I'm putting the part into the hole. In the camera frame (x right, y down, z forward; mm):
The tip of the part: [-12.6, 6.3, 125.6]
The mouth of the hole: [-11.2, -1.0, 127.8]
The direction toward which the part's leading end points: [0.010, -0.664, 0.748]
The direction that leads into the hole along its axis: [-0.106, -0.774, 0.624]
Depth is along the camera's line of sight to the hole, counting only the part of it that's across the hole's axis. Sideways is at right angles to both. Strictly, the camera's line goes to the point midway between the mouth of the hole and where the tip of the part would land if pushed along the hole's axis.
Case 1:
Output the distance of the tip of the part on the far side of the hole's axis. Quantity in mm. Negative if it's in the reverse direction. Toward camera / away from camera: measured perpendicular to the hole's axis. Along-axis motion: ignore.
3.0
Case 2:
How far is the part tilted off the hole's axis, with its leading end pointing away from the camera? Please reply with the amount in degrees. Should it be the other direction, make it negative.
9
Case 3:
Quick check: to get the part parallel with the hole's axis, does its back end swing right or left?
right
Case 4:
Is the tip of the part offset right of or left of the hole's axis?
left
